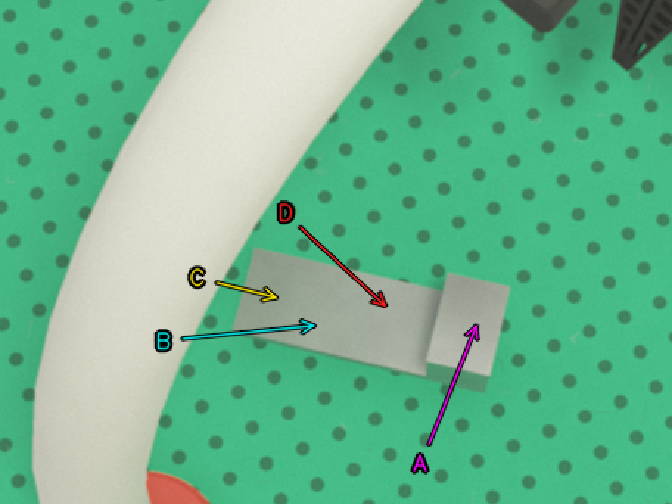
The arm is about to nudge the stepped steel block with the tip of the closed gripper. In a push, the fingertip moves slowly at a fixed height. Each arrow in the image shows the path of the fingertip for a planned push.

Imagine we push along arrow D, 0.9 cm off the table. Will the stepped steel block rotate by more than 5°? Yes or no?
Yes
